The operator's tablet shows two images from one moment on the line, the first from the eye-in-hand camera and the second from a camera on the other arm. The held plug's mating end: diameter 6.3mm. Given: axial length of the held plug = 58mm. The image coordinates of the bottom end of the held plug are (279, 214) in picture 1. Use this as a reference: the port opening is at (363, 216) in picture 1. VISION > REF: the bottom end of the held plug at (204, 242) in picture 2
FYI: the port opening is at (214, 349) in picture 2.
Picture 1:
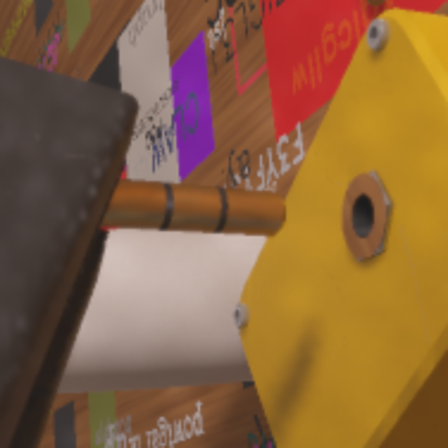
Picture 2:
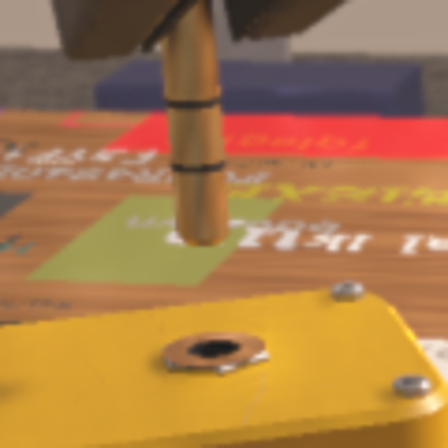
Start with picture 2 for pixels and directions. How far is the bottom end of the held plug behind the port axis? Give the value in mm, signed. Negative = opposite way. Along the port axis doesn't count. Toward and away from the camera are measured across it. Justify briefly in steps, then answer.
Picture 2: leading end at (204, 242), port at (214, 349)
Picture 1: leading end at (279, 214), port at (363, 216)
Let g be the gap along the axis, d the offset away from picture 2's camera, and s the offset to the right in picture 2
s ≈ 0.0 mm
In picture 2 it looks 12.8 mm out along the axis: 0.94 g + 0.33 d = 12.8
In picture 1 it looks 0.1 mm across the axis (down is positive): -0.79 d - 0.62 s = 0.1
Solving: g = 13.7 mm, d = -0.1 mm
So: -0.1
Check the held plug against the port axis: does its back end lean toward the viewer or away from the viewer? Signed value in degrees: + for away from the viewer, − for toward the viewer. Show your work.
Leading end at (204, 242)
20 mm back along its center line: (190, 74)
If it were straight, that would be at (187, 75)
The difference has a component of 1.4 px away from the viewer
At about 1.89 px/mm, that's 1.4 / 1.89 = 0.7 mm
Its back end leans asin(0.7 / 20) = 2° that way, so its leading end points toward the viewer
So: +2
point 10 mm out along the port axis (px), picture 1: (302, 214)
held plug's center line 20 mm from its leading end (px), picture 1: (139, 204)
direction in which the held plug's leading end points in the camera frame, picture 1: [0.85, 0.07, 0.52]
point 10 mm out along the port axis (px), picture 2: (206, 271)
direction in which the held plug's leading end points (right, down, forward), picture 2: [0.01, 0.92, 0.39]
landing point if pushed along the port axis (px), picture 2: (214, 349)
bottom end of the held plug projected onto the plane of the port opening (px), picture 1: (363, 216)
